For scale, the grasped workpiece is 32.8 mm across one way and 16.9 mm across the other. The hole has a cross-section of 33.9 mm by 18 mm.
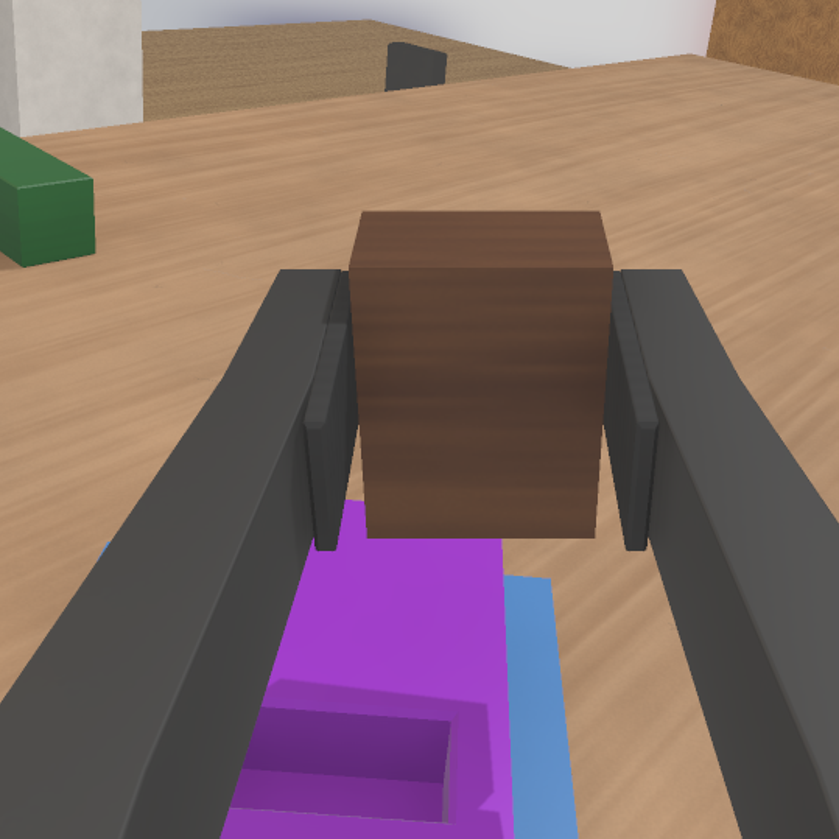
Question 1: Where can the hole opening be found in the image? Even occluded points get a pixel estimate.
(332, 755)
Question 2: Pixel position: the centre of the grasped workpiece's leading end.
(480, 499)
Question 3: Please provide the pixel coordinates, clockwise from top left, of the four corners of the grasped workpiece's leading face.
(377, 464), (584, 464), (595, 538), (366, 538)
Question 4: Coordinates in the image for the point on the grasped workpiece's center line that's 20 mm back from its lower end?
(480, 389)
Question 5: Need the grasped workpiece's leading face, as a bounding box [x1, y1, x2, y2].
[366, 464, 595, 538]
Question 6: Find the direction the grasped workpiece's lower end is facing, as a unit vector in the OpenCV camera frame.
[0.00, 0.88, 0.47]
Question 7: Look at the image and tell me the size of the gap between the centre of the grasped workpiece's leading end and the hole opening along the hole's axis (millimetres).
31.5 mm
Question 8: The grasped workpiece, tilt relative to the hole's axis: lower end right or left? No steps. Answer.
right
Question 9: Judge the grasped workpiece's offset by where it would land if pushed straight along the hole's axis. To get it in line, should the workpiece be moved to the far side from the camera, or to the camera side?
To the camera side, 20.5 mm.
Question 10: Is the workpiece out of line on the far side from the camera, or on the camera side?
On the far side from the camera, 20.5 mm.
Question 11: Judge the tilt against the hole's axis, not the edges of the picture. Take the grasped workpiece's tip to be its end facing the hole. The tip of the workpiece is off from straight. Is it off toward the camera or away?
away
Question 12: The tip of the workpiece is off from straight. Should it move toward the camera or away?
toward
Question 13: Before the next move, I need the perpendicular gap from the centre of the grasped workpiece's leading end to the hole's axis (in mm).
27.3 mm
